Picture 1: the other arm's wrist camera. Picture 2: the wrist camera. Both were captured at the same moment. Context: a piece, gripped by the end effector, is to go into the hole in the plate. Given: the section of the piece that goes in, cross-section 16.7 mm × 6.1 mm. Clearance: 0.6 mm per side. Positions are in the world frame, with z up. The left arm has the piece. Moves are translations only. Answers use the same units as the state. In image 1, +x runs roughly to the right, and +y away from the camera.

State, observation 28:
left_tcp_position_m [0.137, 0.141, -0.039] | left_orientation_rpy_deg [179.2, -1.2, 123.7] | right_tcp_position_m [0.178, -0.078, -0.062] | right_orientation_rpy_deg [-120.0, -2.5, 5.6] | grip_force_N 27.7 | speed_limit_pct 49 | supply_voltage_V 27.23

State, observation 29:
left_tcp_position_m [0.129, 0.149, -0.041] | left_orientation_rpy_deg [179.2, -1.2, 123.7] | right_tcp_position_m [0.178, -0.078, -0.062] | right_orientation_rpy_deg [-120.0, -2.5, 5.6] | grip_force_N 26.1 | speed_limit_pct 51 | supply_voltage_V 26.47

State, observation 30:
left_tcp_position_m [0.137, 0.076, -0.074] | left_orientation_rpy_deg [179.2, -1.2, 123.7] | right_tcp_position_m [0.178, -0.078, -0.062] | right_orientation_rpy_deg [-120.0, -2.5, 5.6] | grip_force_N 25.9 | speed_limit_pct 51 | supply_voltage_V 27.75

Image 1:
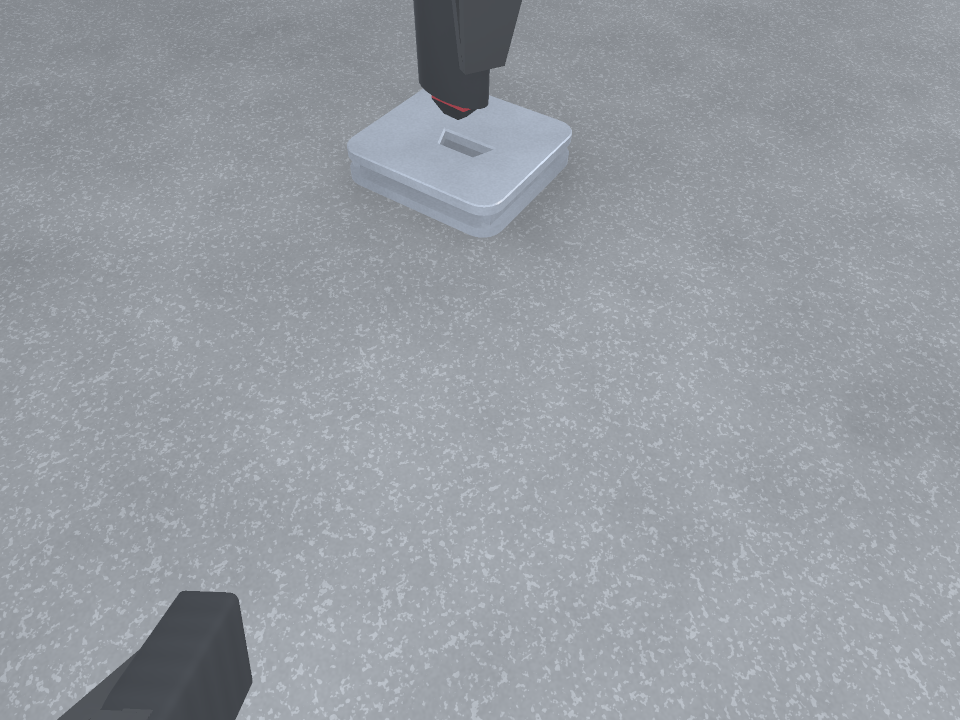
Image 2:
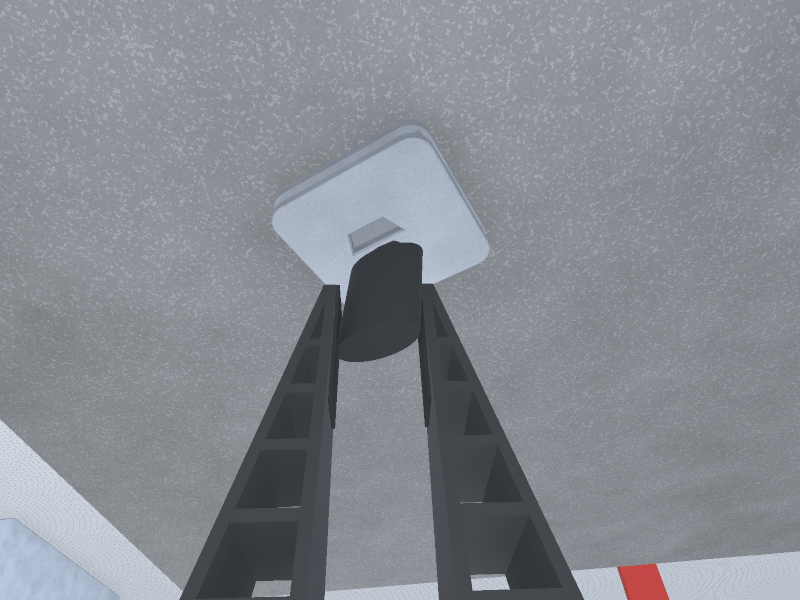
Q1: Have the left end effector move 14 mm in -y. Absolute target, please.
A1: [0.137, 0.062, -0.074]
